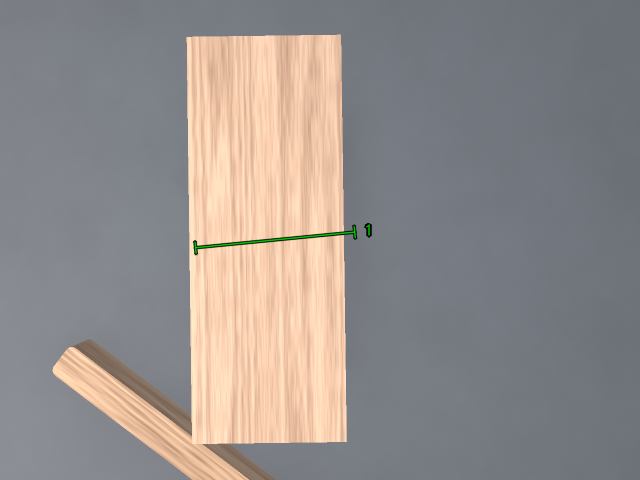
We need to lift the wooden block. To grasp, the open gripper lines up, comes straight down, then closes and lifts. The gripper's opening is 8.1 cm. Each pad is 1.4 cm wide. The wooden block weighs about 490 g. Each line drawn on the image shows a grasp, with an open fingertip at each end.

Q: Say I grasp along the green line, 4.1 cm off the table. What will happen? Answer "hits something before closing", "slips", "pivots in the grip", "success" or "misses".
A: success

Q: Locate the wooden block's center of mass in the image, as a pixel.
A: [277, 239]
